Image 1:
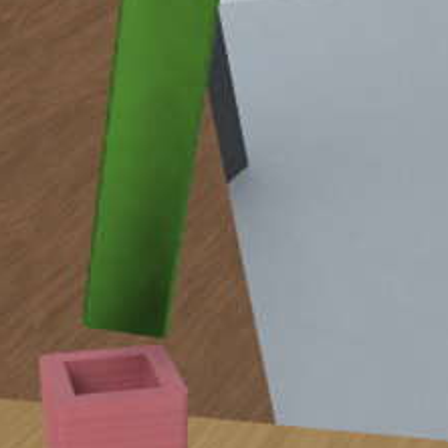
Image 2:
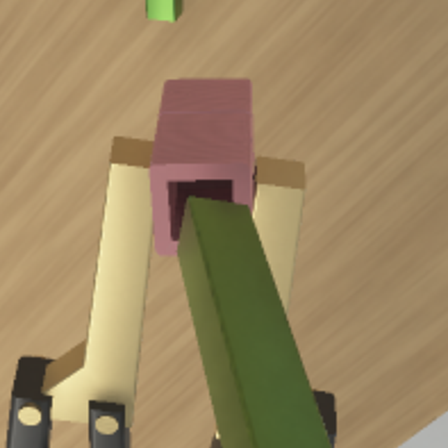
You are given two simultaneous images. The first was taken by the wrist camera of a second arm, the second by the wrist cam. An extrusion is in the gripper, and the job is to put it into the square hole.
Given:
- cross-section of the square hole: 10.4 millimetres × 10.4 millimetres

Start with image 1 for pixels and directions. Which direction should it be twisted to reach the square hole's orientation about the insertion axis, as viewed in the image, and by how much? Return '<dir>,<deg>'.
counterclockwise,14

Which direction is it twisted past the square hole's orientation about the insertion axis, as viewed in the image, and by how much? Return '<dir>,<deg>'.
clockwise,14

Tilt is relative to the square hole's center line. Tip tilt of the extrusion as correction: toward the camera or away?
As correction, the tip should be tilted 2° away from the camera.

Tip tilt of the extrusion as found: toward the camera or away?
As found, the tip is tilted 2° toward the camera.

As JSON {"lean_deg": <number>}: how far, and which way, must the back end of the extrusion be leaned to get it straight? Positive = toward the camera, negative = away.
{"lean_deg": 2}

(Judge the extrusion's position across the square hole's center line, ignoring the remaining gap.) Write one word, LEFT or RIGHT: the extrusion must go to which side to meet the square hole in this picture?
LEFT

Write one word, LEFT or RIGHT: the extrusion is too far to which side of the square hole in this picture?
RIGHT

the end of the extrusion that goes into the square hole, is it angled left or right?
left
